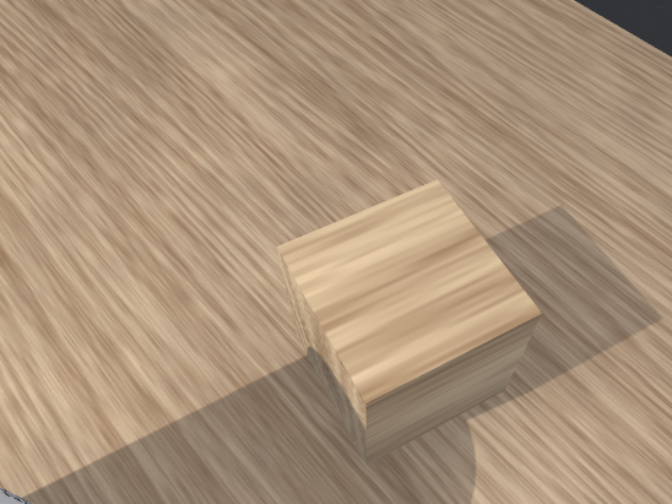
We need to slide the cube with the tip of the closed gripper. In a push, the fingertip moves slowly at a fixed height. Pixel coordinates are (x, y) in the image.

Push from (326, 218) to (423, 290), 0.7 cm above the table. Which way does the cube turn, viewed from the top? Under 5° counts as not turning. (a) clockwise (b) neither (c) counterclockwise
a
